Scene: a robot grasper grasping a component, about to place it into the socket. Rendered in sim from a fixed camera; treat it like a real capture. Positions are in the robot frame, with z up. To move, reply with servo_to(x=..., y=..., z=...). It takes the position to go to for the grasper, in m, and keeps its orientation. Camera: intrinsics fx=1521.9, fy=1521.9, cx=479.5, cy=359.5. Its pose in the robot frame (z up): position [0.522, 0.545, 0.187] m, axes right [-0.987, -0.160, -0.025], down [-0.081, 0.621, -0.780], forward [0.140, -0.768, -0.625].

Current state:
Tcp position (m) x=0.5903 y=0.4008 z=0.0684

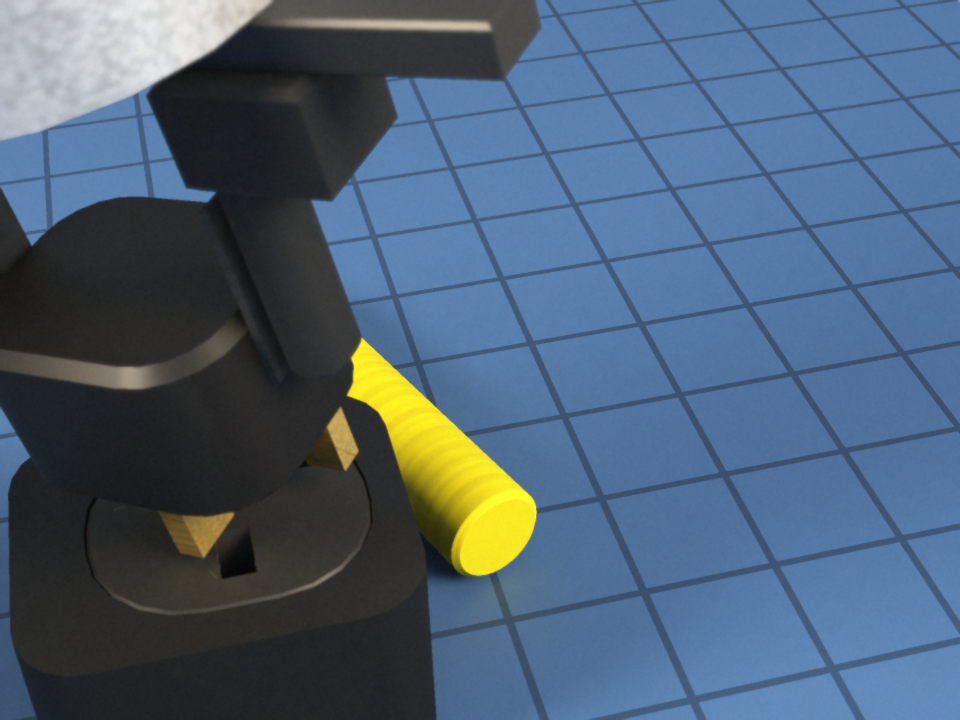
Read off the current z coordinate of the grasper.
0.0684
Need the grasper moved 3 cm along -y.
servo_to(x=0.5903, y=0.3708, z=0.0684)
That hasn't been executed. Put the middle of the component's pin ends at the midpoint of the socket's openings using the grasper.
servo_to(x=0.5914, y=0.4021, z=0.0658)
